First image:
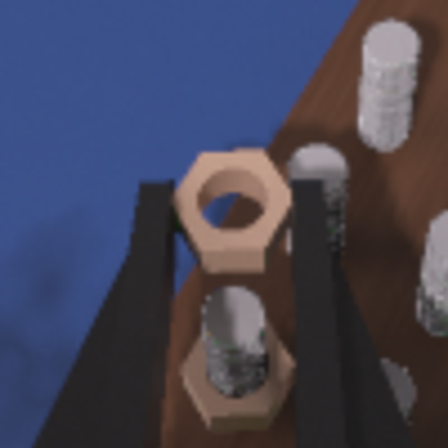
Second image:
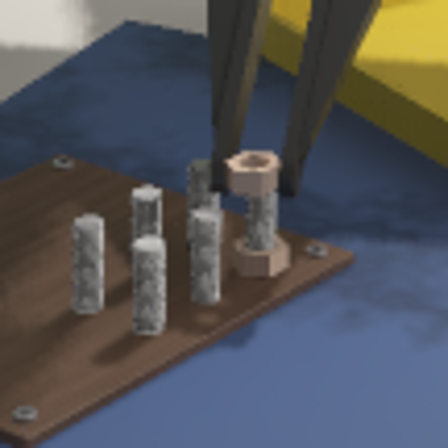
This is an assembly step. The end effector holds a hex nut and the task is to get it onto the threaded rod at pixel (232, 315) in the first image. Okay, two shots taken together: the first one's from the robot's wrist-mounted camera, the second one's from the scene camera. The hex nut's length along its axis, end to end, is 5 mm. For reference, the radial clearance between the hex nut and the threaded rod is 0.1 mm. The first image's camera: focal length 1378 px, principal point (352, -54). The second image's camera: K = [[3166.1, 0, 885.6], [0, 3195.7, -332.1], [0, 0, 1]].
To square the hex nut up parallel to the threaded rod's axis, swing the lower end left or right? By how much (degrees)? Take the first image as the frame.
right, 1°

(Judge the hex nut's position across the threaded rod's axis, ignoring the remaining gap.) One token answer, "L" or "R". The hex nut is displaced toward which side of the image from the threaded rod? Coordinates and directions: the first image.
R

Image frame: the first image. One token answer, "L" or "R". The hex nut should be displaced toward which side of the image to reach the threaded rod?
L

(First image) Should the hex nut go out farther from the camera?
No

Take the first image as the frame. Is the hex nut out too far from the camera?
Yes

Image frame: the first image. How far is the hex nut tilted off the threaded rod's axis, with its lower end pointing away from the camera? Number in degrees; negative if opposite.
1
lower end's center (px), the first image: (233, 223)
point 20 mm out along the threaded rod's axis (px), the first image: (221, 218)
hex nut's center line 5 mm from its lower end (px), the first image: (232, 199)
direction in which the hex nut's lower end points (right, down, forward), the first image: [-0.05, 0.59, 0.80]
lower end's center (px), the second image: (253, 186)
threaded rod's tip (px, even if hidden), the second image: (261, 184)
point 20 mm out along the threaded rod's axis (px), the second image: (263, 91)
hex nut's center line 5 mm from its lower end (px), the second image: (253, 162)
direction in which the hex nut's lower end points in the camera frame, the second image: [-0.05, 0.97, 0.25]
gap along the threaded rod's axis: 3.0 mm
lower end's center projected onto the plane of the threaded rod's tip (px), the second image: (253, 200)
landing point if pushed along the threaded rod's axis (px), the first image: (235, 237)

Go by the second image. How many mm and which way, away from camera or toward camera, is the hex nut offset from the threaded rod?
7.4 mm toward the camera.

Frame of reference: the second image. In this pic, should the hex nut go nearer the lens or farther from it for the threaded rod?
Farther
